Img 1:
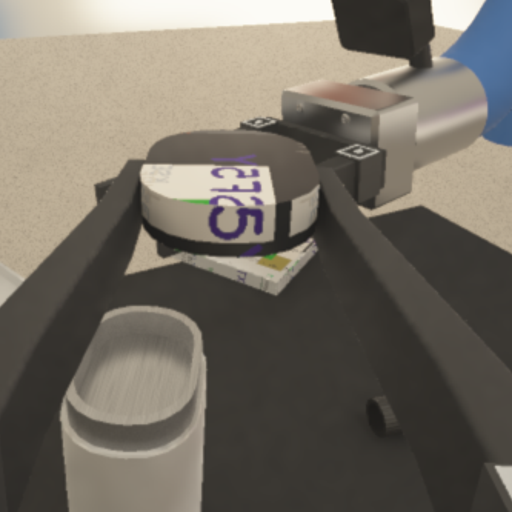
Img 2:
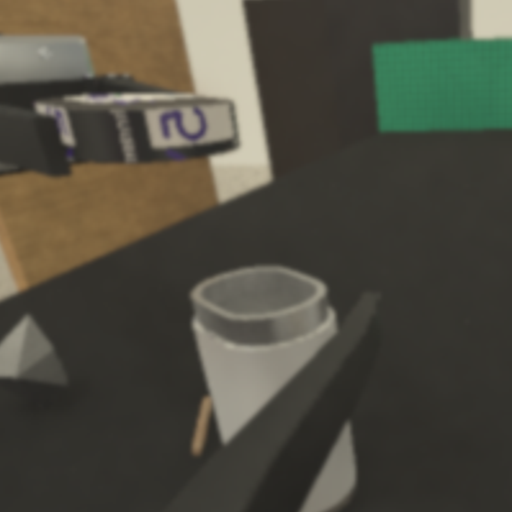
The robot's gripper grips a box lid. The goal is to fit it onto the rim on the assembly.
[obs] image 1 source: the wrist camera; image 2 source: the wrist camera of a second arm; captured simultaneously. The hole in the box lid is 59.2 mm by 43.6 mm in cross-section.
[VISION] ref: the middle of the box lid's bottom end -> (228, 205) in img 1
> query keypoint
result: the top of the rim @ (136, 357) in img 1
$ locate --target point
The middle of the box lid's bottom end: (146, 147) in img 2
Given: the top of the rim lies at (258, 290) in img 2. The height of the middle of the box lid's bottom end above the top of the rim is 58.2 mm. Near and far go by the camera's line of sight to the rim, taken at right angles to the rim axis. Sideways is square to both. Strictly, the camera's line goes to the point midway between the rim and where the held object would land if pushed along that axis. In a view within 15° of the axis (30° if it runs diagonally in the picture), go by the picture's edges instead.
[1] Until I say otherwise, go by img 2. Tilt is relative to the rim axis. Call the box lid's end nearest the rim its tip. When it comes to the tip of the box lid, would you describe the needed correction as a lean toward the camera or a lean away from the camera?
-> Toward

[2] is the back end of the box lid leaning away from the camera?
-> no

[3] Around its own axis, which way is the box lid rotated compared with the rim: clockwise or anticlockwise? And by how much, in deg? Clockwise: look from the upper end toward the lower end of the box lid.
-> Anticlockwise, 3°

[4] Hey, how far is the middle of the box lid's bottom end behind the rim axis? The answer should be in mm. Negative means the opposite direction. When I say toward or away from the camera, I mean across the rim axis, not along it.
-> -10.3

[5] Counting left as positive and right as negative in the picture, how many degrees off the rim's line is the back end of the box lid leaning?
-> -2°

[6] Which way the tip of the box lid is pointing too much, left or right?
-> It points too much to the left.

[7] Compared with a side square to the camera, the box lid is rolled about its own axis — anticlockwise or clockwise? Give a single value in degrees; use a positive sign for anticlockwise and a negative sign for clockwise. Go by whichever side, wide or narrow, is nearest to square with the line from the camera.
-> +22
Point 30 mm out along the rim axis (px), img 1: (135, 281)
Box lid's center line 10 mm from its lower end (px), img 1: (228, 173)
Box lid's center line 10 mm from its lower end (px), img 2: (139, 113)
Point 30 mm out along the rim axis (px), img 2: (243, 215)
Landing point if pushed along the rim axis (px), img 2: (189, 313)
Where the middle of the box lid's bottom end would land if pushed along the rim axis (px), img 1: (219, 365)
